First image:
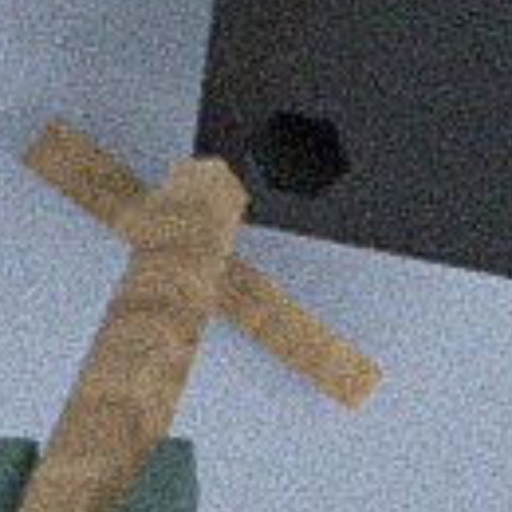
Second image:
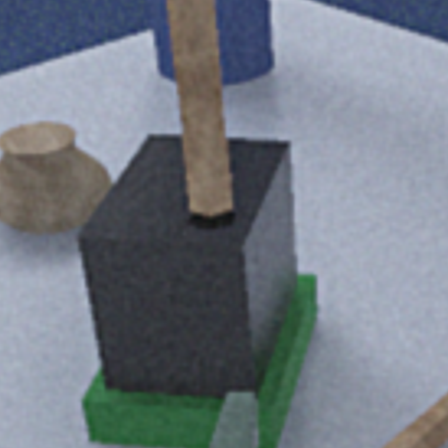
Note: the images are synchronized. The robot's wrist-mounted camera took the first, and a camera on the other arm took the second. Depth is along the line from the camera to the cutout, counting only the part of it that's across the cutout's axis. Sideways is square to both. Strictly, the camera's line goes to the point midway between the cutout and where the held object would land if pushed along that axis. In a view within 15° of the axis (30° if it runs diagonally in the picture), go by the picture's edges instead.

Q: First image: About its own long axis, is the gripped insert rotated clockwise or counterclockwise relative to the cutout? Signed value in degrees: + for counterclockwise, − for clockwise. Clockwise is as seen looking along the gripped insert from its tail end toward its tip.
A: 14

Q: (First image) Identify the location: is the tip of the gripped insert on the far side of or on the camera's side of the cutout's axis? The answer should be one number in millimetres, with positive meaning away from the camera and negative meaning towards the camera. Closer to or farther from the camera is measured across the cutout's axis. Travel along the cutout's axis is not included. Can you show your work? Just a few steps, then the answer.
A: The first image: tip at [202, 196], cutout at [298, 156]
The second image: tip at [211, 204], cutout at [211, 217]
Let g be the gap along the axis, d the offset away from the first image's camera, and s the offset to the right in the first image
s ≈ -10.1 mm
In the first image it looks 8.5 mm out along the axis: 0.45 g + 0.89 d + 0.05 s = 8.5
In the second image it looks 3.4 mm out along the axis: 0.88 g - 0.2 d + 0.43 s = 3.4
Solving: g = 10.0 mm, d = 5.1 mm
So: 5.1
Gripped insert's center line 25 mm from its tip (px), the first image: [164, 293]
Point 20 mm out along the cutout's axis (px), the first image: [278, 226]
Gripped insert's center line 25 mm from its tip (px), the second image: [202, 112]
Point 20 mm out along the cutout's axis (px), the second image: [204, 149]
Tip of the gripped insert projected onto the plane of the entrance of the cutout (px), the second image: [215, 237]
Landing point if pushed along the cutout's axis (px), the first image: [215, 162]

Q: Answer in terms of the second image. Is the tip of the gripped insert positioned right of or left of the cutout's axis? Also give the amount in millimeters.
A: 0.2 mm right
